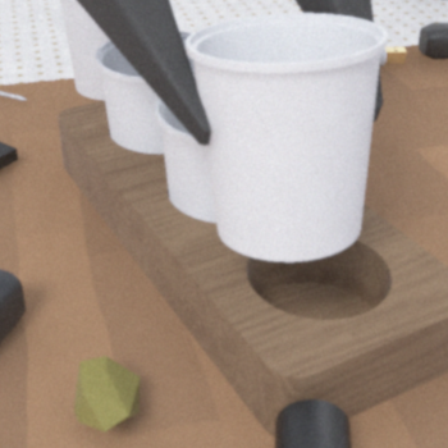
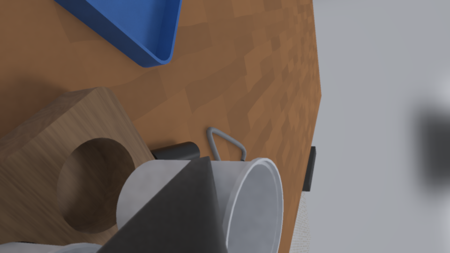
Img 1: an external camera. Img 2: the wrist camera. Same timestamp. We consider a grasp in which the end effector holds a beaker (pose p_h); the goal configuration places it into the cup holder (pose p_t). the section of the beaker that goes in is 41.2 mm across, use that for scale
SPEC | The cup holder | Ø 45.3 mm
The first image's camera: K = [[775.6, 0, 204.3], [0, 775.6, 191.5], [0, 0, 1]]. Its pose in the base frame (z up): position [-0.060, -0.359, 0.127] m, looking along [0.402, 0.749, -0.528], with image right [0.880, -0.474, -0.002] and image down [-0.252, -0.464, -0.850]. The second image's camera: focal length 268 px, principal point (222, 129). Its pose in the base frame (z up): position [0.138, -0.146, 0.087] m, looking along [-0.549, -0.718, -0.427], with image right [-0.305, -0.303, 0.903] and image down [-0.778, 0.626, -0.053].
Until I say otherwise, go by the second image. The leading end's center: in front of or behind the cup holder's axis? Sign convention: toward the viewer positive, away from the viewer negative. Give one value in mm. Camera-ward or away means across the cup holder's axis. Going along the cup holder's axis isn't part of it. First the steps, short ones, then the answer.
The second image: leading end at (152, 202), cup holder at (102, 184)
The first image: leading end at (288, 225), cup holder at (318, 271)
Let g be the gap along the axis, d the offset away from the second image's camera, and s the offset downward in the second image
s ≈ 7.0 mm
In the second image it looks 23.2 mm out along the axis: 0.66 g + 0.75 d - 0.03 s = 23.2
In the first image it looks 12.4 mm out along the axis: 0.8 g - 0.58 d + 0.16 s = 12.4
Solving: g = 22.4 mm, d = 11.5 mm
So: -11.5
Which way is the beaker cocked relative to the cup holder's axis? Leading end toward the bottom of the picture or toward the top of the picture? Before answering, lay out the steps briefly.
Leading end at (152, 202)
50 mm back along its center line: (247, 224)
If it were straight, that would be at (252, 210)
The difference has a component of 13.7 px toward the bottom of the picture
At about 2.68 px/mm, that's 13.7 / 2.68 = 5.1 mm
Its tail end leans asin(5.1 / 50) = 6° that way, so its leading end points toward the top of the picture
So: up
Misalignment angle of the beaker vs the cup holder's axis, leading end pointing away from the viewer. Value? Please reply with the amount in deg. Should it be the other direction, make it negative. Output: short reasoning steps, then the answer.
If it were straight, the beaker would be seen about 51° from end-on
It's seen about 47° from end-on
Its tail end leans 51 - 47 = 4° toward the viewer, so its leading end points away from the viewer
So: 4
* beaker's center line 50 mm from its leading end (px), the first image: (285, 57)
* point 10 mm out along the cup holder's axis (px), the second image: (117, 184)
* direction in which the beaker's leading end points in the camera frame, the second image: [-0.86, -0.03, 0.52]
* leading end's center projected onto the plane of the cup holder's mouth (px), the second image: (118, 199)
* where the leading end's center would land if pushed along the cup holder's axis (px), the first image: (284, 286)
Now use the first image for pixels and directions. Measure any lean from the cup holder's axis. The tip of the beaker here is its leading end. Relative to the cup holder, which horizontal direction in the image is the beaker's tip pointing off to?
Right
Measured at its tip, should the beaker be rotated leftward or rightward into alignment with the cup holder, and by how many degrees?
Leftward, 4°
